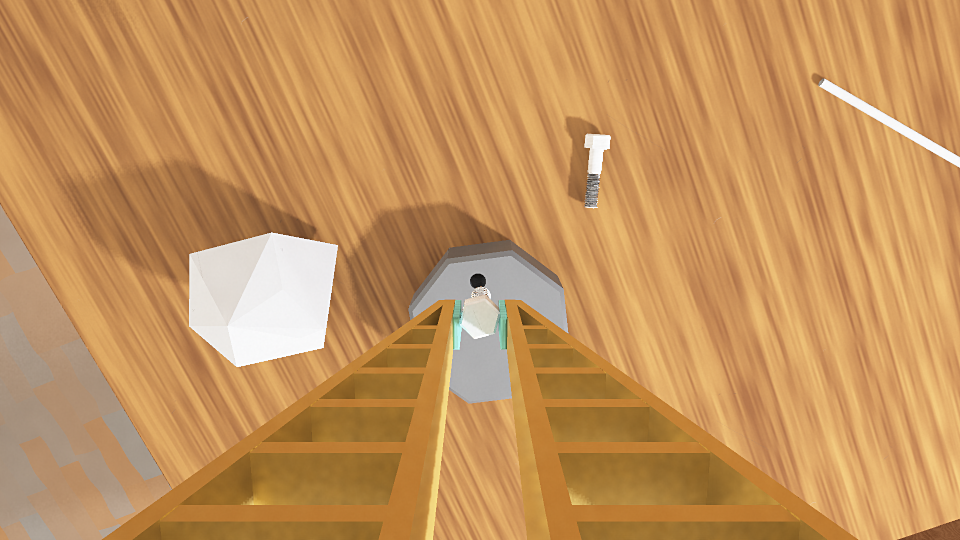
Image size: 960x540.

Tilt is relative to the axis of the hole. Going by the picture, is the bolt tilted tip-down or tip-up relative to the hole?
tip-down
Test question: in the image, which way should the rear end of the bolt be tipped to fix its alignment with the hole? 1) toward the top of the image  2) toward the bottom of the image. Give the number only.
2
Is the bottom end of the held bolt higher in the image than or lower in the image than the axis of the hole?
higher
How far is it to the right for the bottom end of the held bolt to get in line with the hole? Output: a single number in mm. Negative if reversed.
-1.5
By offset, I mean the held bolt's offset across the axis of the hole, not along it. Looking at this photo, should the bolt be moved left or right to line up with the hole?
It should be moved left.
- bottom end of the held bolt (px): (480,296)
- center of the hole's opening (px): (477,281)
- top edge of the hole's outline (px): (477,273)
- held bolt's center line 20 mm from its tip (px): (480,309)
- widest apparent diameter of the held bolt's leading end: 20 px
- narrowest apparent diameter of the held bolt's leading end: 19 px
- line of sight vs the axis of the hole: 15°
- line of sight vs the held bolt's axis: 10°
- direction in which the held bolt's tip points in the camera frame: [0.01, -0.14, 0.99]
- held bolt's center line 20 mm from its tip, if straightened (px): (480,317)
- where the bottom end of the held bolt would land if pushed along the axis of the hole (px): (481,242)
